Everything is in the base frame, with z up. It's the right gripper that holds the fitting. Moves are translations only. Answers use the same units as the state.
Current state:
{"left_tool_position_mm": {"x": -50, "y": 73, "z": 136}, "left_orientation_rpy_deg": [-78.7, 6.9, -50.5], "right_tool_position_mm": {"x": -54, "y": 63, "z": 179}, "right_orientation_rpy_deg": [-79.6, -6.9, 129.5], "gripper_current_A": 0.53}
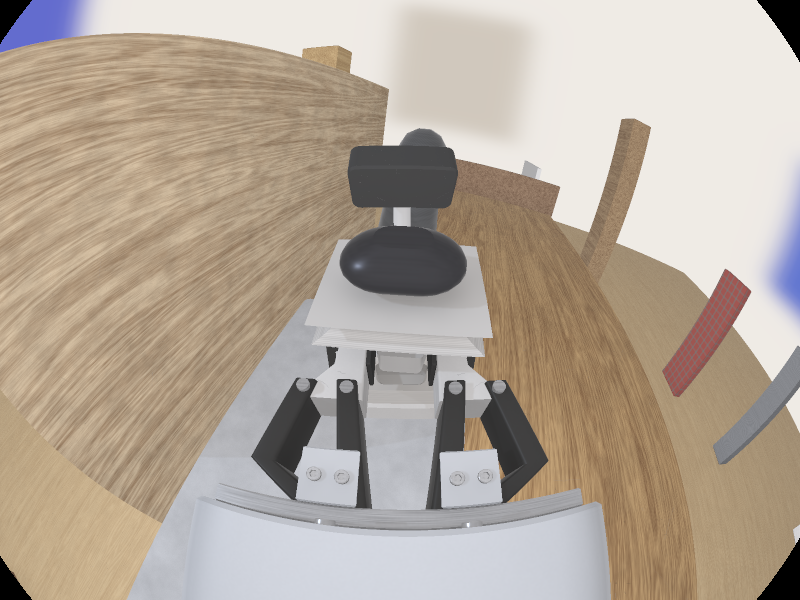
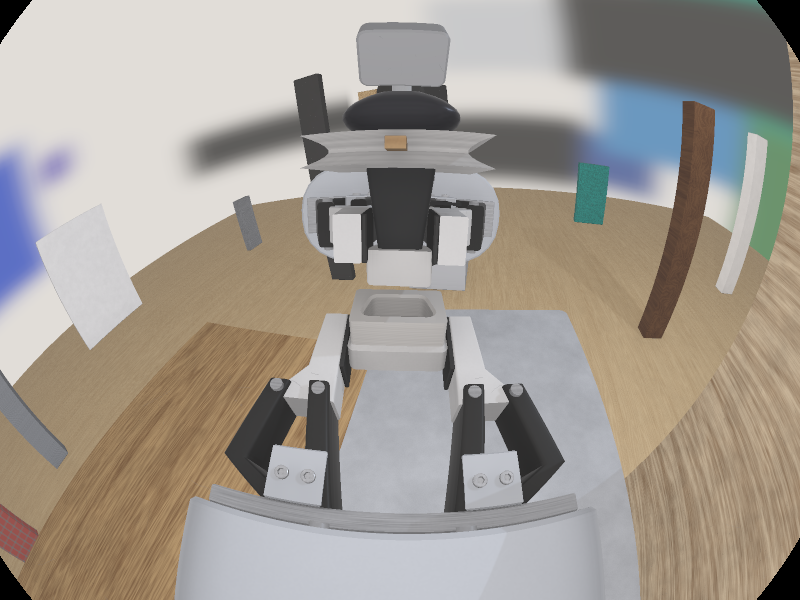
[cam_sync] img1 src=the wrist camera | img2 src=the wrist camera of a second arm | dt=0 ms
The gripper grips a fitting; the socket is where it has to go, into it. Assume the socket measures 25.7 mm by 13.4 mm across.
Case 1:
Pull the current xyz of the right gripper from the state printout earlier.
{"x": -54, "y": 63, "z": 179}
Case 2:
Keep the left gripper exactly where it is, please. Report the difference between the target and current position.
{"x": 0, "y": 0, "z": 0}
